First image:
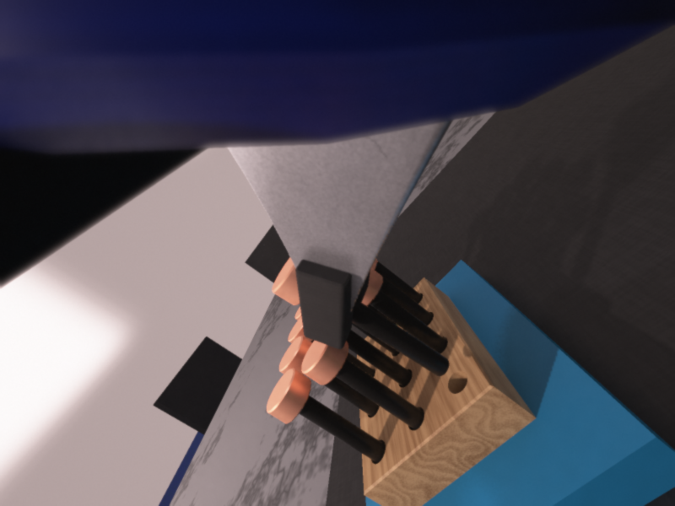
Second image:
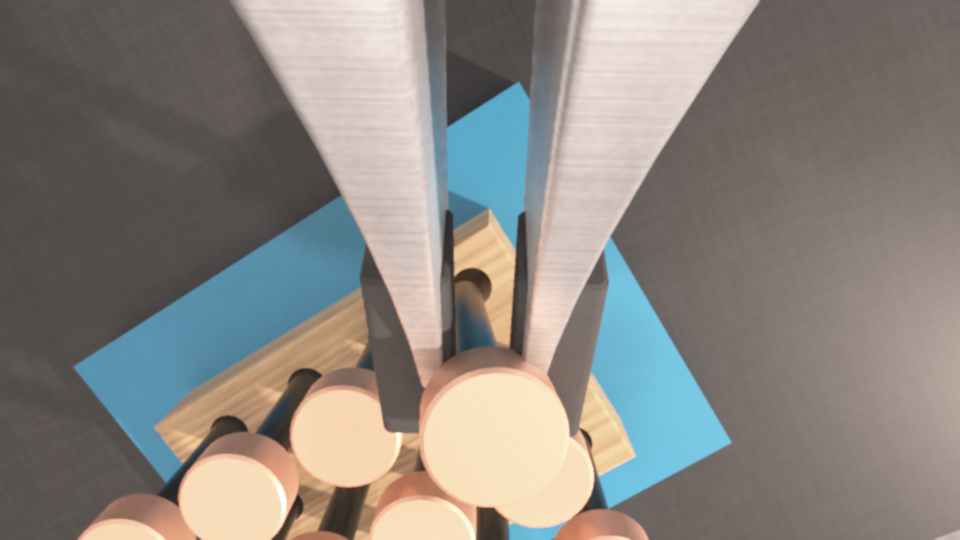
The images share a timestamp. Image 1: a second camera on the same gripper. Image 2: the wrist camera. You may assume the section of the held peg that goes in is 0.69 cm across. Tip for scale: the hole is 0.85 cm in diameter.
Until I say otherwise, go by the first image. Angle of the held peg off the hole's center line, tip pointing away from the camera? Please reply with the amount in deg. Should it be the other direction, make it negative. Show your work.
Tip at [441, 366]
50 mm back along its center line: [323, 291]
If it were straight, that would be at [326, 282]
The difference has a component of 2.3 px nearer to the camera
At about 0.65 px/mm, that's 2.3 / 0.65 = 3.5 mm
Its back end leans asin(3.5 / 50) = 4° that way, so its tip points further from the camera
Final answer: 4
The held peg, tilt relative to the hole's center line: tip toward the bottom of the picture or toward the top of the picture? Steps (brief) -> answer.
Tip at [441, 366]
50 mm back along its center line: [323, 291]
If it were straight, that would be at [326, 282]
The difference has a component of 8.5 px toward the bottom of the picture
At about 3.24 px/mm, that's 8.5 / 3.24 = 2.6 mm
Its back end leans asin(2.6 / 50) = 3° that way, so its tip points toward the top of the picture
Final answer: Up
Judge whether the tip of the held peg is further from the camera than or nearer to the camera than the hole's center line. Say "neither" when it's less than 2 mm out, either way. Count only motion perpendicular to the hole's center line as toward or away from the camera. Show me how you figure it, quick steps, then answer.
The first image: tip at [441, 366], hole at [457, 381]
The second image: tip at [464, 298], hole at [471, 287]
Let g be the gap along the axis, d the offset away from the first image's camera, and s the offset downward in the first image
s ≈ -0.9 mm
In the first image it looks 6.6 mm out along the axis: 0.78 g + 0.63 d = 6.6
In the second image it looks 2.2 mm out along the axis: 0.26 g + 0.82 d + 0.51 s = 2.2
Solving: g = 7.9 mm, d = 0.8 mm
Final answer: neither
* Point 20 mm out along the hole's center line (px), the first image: [414, 350]
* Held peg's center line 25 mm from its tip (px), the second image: [472, 335]
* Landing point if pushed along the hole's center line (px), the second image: [465, 287]
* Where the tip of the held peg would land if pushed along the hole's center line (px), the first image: [457, 378]
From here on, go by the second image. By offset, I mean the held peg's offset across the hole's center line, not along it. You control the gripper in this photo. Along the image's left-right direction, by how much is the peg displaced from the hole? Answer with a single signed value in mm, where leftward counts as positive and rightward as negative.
+1.2 mm
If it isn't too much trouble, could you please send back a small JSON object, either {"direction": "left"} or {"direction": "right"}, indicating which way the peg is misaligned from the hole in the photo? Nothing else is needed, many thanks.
{"direction": "left"}
